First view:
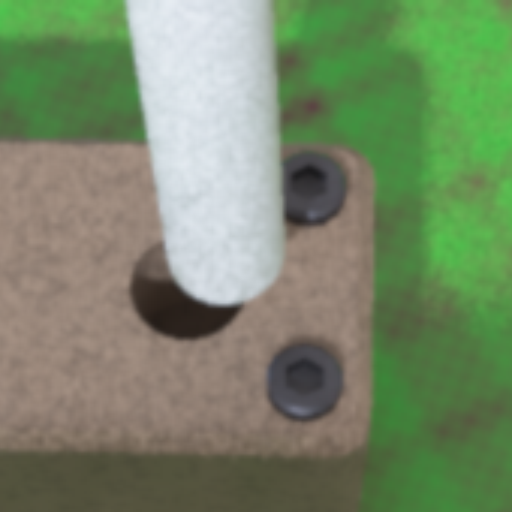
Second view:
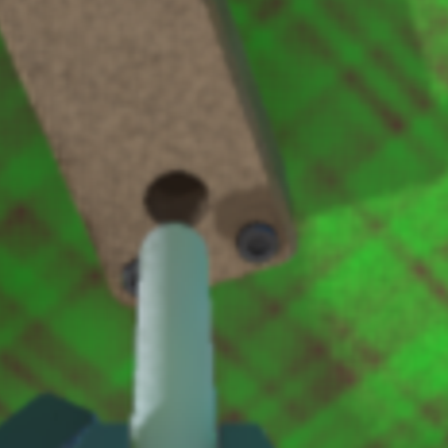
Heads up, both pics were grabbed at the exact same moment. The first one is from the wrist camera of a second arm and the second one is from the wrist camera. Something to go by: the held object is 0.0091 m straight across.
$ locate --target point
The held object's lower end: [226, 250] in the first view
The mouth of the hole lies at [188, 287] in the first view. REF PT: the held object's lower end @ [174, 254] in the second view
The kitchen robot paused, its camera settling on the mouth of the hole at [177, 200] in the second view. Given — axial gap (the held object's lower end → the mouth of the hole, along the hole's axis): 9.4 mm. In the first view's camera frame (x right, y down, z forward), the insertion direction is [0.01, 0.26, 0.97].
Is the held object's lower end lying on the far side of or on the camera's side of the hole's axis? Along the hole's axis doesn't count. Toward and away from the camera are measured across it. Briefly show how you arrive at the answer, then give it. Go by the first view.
The first view: tip at [226, 250], hole at [188, 287]
The second view: tip at [174, 254], hole at [177, 200]
Let g be the gap along the axis, d the offset away from the first view's camera, and s the offset to the right in the first view
s ≈ 3.2 mm
In the first view it looks 2.5 mm out along the axis: 0.46 g + 0.89 d - 0.02 s = 2.5
In the second view it looks 7.4 mm out along the axis: 0.43 g - 0.35 d + 0.83 s = 7.4
Solving: g = 9.4 mm, d = -2.0 mm
Final answer: Camera's side

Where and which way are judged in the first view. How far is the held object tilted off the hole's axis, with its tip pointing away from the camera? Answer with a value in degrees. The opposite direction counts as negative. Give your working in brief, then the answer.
Tip at [226, 250]
20 mm back along its center line: [210, 103]
If it were straight, that would be at [221, 106]
The difference has a component of 3.2 px away from the camera
At about 13.1 px/mm, that's 3.2 / 13.1 = 0.2 mm
Its back end leans asin(0.2 / 20) = 1° that way, so its tip points towards the camera
Final answer: -1

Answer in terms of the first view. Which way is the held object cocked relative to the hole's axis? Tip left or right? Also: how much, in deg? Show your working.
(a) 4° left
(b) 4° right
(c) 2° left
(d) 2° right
Tip at [226, 250]
20 mm back along its center line: [210, 103]
If it were straight, that would be at [221, 106]
The difference has a component of 10.9 px left
At about 14.8 px/mm, that's 10.9 / 14.8 = 0.7 mm
Its back end leans asin(0.7 / 20) = 2° that way, so its tip points right
Final answer: d

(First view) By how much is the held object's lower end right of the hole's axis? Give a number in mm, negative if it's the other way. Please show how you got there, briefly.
Tip at [226, 250], hole at [188, 287]
Gap along the axis ≈ 9.4 mm
Pushed straight in, it lands at [227, 306]
Its miss has a component of 38.7 px right
Scale that way ≈ 12.22 px/mm
Offset = 38.7 / 12.22 = 3.2 mm
Final answer: 3.2
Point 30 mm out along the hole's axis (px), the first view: [173, 78]
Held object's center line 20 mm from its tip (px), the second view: [174, 322]
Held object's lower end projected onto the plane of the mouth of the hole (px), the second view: [174, 223]
